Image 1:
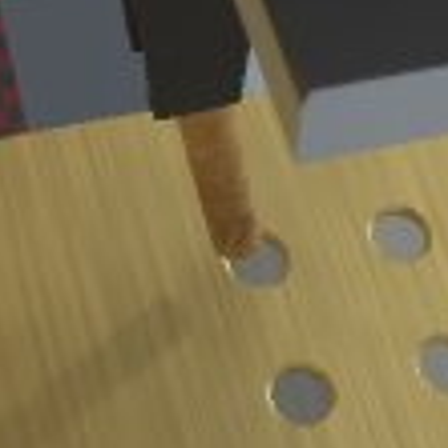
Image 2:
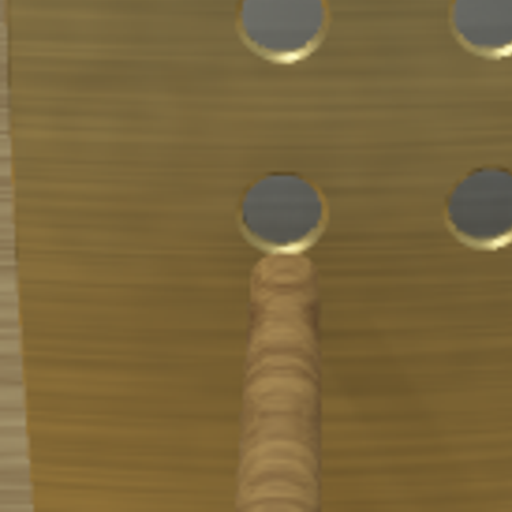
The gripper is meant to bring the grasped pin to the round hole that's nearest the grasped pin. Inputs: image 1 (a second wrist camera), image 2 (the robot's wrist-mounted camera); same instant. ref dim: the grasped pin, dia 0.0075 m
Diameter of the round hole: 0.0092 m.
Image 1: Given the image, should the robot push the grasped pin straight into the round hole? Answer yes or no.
No. Swing the grasped pin's tail end 12° right and 5° farther from the camera, pivoting on its tip. Move the grasped pin 0.0039 m right and 0.0024 m farther from the camera. Then push it straight in.
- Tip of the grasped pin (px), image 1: [236, 238]
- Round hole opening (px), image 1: [257, 258]
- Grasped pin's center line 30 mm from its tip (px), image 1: [210, 134]
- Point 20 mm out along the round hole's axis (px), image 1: [275, 192]
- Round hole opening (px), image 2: [282, 213]
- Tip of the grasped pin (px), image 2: [285, 278]
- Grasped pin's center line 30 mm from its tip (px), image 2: [279, 467]
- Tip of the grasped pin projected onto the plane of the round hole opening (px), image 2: [284, 249]
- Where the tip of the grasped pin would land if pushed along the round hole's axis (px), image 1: [230, 265]
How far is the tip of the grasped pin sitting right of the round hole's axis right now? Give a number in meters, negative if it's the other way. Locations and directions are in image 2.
0.0002
